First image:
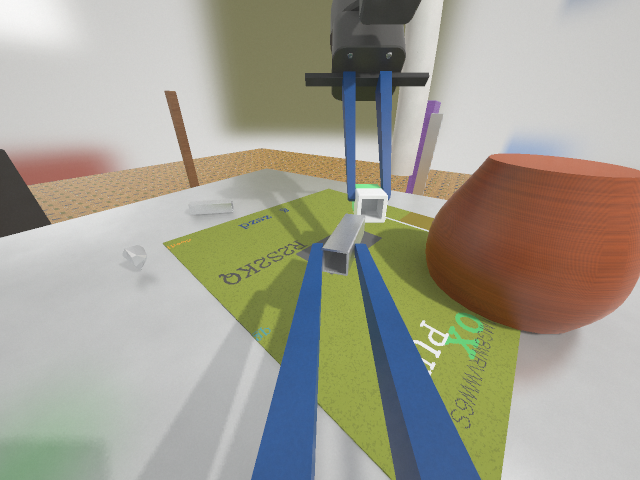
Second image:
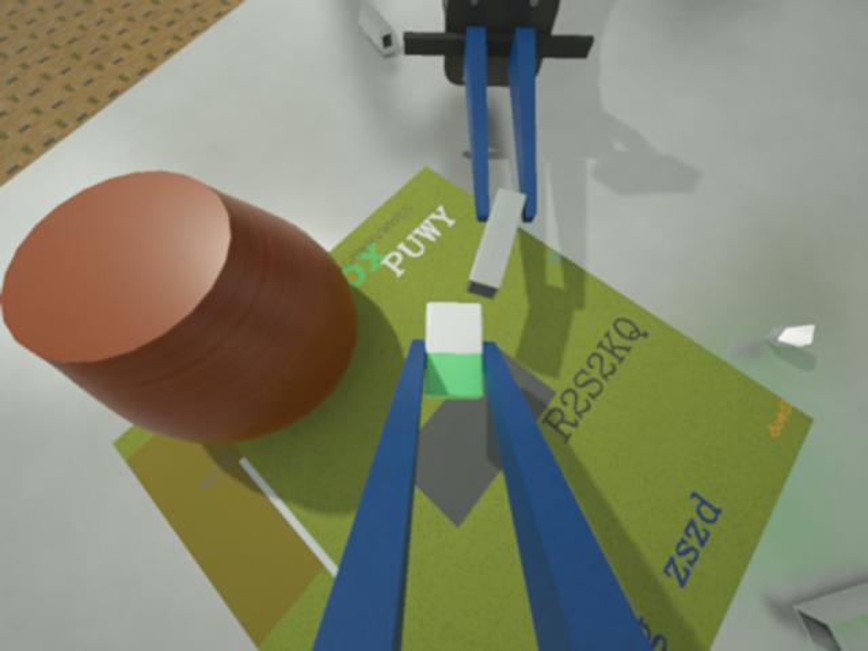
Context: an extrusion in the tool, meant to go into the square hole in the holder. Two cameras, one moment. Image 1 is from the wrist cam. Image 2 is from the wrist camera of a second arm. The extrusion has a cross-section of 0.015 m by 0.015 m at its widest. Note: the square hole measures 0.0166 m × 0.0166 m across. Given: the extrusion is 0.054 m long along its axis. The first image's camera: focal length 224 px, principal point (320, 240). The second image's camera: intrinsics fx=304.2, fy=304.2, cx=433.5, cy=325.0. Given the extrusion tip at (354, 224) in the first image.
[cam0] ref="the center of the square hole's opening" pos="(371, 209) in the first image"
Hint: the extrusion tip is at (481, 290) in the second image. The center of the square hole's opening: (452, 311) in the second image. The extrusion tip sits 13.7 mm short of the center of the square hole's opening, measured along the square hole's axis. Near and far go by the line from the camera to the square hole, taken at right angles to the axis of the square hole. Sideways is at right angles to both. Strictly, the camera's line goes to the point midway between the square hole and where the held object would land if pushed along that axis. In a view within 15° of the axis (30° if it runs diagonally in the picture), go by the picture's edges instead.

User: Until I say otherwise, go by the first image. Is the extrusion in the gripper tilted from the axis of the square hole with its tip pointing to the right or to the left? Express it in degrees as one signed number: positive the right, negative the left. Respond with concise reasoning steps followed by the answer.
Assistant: Tip at (354, 224)
50 mm back along its center line: (336, 258)
If it were straight, that would be at (364, 259)
The difference has a component of 25.1 px to the left
At about 1.83 px/mm, that's 25.1 / 1.83 = 13.7 mm
Its tail end leans asin(13.7 / 50) = 16° that way, so its tip points to the right
Answer: +16
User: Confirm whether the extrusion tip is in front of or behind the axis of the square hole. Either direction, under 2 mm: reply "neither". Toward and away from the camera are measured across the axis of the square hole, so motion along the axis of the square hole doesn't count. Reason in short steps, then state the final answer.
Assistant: The first image: tip at (354, 224), square hole at (371, 209)
The second image: tip at (481, 290), square hole at (452, 311)
Let g be the gap along the axis, d the offset away from the first image's camera, and s the offset to the right in the first image
s ≈ -16.1 mm
In the first image it looks 3.4 mm out along the axis: 0.37 g + 0.92 d + 0.11 s = 3.4
In the second image it looks 10.5 mm out along the axis: 0.95 g - 0.28 d + 0.15 s = 10.5
Solving: g = 13.6 mm, d = 0.1 mm
Answer: neither
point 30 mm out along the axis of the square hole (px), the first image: (379, 223)
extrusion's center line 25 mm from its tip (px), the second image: (495, 247)
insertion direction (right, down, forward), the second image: [-0.02, 0.96, -0.28]
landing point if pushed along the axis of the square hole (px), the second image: (482, 317)
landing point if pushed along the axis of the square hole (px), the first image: (352, 217)
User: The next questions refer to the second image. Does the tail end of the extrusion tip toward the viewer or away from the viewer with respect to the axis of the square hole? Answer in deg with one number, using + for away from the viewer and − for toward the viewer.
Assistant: +3
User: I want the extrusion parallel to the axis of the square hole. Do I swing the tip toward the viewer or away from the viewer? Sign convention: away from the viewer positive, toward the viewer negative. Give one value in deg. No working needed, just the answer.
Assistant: +3
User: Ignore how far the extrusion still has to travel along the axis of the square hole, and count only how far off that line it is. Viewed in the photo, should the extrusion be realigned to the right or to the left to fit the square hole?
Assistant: Left
